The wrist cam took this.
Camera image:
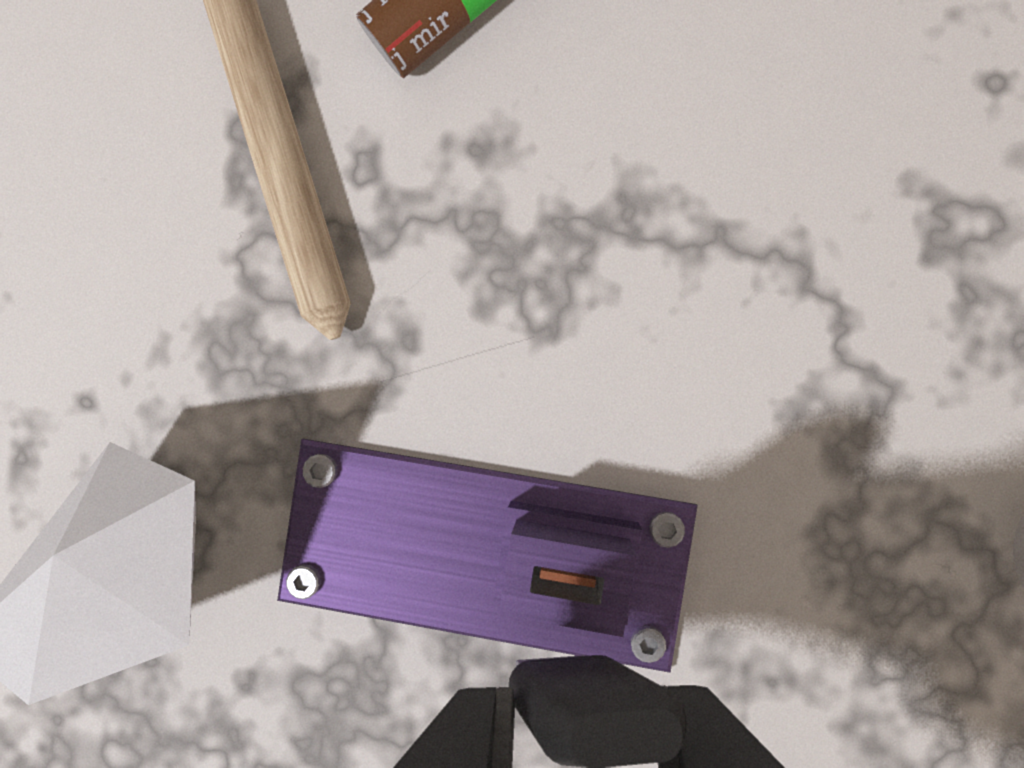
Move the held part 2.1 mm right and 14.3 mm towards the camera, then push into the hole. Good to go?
No. Tilt the held part's rear end 11.3 deg left and 13.8 deg away from the camera, pivoting on its tip. Roll it 11.3 deg clockwise, as seen from its rear end. Then make that move, and guide it straight in.
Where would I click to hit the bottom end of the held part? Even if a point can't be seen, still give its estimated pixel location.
(551, 671)
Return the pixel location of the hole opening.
(566, 585)
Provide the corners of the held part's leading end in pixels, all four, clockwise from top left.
(515, 659), (584, 654), (586, 682), (517, 687)
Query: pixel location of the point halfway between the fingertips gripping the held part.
(581, 694)
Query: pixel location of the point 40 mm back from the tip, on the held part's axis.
(613, 725)
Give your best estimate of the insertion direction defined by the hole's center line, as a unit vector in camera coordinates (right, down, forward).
[0.08, -0.01, 1.00]
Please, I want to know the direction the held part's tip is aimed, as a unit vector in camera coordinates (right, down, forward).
[-0.13, 0.21, 0.97]
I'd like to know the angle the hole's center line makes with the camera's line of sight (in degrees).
15.8 deg
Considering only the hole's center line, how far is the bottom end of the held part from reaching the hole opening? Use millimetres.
1.8 mm
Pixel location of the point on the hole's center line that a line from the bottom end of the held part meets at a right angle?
(566, 588)
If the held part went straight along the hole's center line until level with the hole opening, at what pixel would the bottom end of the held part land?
(551, 667)
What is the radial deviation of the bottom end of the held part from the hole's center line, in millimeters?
14.4 mm
